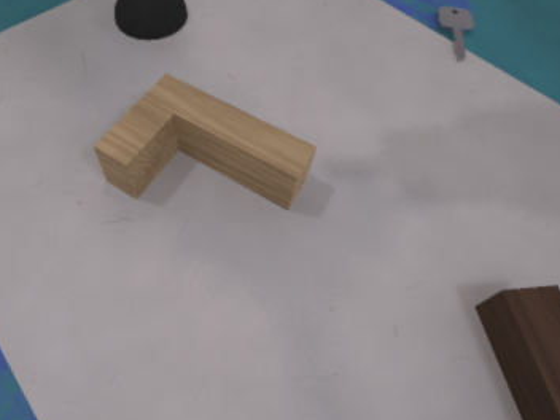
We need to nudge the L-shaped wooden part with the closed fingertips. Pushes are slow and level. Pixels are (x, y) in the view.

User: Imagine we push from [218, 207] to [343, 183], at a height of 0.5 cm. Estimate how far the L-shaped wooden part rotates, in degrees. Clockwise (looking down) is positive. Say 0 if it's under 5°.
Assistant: -23
